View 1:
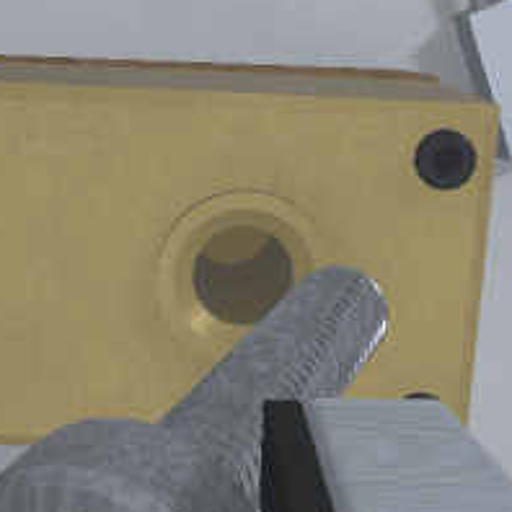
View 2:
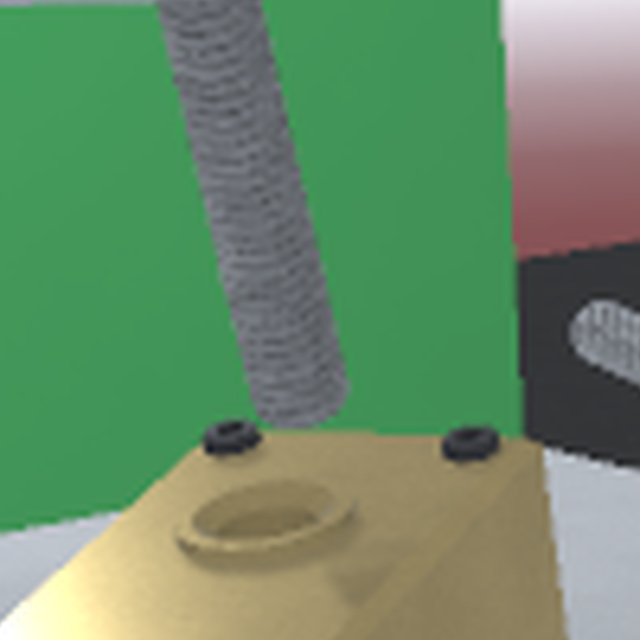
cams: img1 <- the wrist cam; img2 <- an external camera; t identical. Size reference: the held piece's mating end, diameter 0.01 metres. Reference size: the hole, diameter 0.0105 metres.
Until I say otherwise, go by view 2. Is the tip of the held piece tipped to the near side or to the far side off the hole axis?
Far side

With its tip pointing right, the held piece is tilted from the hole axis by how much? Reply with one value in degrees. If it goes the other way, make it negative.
4

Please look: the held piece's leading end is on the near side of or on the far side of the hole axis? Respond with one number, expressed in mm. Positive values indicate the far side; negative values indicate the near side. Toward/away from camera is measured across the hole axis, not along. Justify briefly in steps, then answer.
Tip at (301, 399), hole at (263, 511)
Gap along the axis ≈ 8.3 mm
Pushed straight in, it lands at (313, 474)
Its miss has a component of 27.6 px to the far side
Scale that way ≈ 3.76 px/mm
Offset = 27.6 / 3.76 = 7.3 mm
Answer: 7.3
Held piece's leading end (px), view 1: (340, 312)
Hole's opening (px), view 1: (244, 279)
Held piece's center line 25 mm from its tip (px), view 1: (268, 394)
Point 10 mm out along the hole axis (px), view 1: (248, 298)
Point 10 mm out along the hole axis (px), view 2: (249, 418)
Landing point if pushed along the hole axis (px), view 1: (331, 296)

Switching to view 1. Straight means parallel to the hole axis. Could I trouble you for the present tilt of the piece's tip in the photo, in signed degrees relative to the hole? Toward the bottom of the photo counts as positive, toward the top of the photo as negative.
-5°

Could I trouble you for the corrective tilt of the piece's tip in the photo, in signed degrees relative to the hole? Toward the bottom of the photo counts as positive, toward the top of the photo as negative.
+5°

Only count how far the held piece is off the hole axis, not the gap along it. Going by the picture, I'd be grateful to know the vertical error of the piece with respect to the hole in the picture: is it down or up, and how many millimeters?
Down, 1.7 mm

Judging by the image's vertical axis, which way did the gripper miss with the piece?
Down

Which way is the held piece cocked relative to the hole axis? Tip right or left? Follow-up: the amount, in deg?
19 deg right

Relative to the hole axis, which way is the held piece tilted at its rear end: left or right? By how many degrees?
19 deg left
